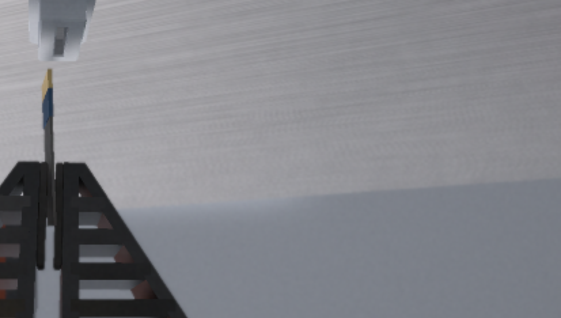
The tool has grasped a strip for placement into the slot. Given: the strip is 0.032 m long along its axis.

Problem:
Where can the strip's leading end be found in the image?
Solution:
(46, 78)
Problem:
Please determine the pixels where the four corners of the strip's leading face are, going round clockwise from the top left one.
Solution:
(47, 68), (52, 68), (45, 86), (41, 86)
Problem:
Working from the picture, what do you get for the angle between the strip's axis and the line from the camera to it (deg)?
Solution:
74.9°
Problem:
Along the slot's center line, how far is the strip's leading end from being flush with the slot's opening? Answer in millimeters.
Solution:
5.5 mm
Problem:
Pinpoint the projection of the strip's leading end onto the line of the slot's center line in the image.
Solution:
(60, 67)
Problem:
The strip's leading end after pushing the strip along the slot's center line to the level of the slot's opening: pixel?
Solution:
(46, 54)
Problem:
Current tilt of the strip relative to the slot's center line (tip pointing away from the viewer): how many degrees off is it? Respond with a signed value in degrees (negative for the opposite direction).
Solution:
-3.3
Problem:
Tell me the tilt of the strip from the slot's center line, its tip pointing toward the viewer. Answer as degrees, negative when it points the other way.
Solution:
3.3
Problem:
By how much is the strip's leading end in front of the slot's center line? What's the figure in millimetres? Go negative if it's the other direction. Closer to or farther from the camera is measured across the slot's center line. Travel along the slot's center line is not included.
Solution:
-6.7
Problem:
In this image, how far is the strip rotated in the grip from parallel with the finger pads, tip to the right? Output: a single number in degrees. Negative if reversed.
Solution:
-3.5
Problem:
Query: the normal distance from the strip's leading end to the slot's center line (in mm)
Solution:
7.3 mm
